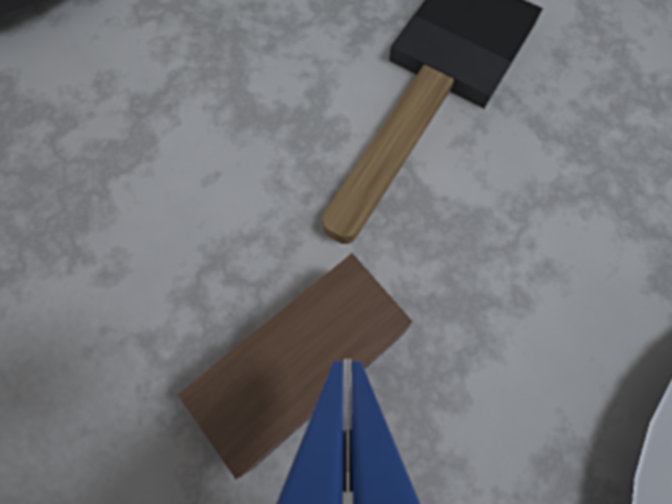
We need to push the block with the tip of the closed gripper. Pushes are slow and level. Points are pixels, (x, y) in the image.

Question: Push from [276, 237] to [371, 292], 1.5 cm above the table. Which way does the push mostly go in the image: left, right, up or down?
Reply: right

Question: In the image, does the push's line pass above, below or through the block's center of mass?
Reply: Above it

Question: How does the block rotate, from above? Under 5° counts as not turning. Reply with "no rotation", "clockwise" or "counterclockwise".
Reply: clockwise
